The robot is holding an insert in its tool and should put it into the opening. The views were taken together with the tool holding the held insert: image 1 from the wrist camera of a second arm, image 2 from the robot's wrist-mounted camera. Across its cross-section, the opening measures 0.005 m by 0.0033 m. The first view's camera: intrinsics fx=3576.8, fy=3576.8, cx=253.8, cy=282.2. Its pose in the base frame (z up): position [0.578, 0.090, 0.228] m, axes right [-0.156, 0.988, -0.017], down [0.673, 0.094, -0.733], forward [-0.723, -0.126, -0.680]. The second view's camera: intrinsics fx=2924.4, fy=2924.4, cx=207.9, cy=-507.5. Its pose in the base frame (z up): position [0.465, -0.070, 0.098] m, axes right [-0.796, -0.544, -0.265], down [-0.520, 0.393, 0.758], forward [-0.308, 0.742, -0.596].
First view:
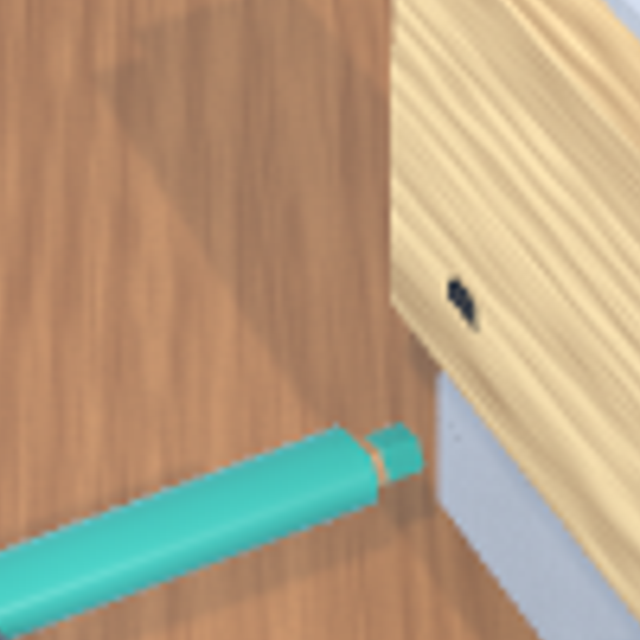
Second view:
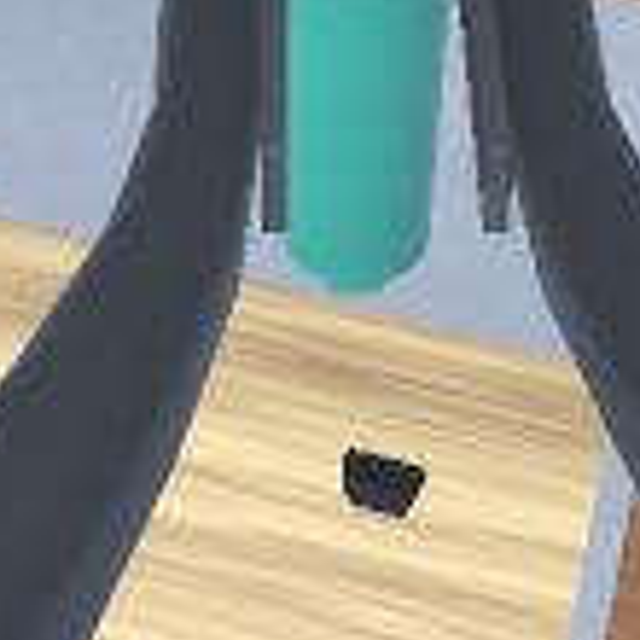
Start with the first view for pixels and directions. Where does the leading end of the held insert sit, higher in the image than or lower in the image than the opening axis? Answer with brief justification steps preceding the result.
Tip at (410, 444), opening at (463, 300)
Gap along the axis ≈ 6.6 mm
Pushed straight in, it lands at (484, 416)
Its miss has a component of 116.3 px down in the image
Scale that way ≈ 12.82 px/mm
Offset = 116.3 / 12.82 = 9.1 mm
=> Lower
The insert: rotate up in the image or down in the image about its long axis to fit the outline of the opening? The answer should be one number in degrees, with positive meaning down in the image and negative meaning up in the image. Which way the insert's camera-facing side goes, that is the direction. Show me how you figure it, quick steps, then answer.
Across its tip, its midline runs from (408, 429) to (412, 459)
Matched to the opening, that would run from (410, 432) to (410, 456)
So it's rolled about 16° up in the image
=> 16
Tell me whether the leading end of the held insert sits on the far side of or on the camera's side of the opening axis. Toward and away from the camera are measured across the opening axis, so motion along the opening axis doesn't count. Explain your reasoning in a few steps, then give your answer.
The first view: tip at (410, 444), opening at (463, 300)
The second view: tip at (354, 273), opening at (381, 484)
Let g be the gap along the axis, d the offset away from the first view's camera, and s the offset downward in the first view
s ≈ 9.1 mm
In the first view it looks 7.6 mm out along the axis: 0.93 g + 0.37 d - 0.01 s = 7.6
In the second view it looks -2.5 mm across the axis (right is positive): 0.77 d - 0.63 s = -2.5
Solving: g = 6.6 mm, d = 4.2 mm
=> Far side
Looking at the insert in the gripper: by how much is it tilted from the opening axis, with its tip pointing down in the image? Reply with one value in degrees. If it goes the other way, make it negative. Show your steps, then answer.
Tip at (410, 444)
30 mm back along its center line: (59, 574)
If it were straight, that would be at (59, 574)
The difference has a component of 0.0 px down in the image
At about 13.3 px/mm, that's 0.0 / 13.3 = 0.0 mm
Its rear end leans asin(0.0 / 30) = 0° that way
=> 0
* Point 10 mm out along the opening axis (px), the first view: (348, 342)
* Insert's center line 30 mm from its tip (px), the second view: (366, 24)
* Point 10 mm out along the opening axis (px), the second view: (386, 419)
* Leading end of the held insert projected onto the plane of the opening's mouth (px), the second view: (351, 319)
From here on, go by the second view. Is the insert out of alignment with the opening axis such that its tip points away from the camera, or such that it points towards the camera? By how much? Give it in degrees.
0 degrees
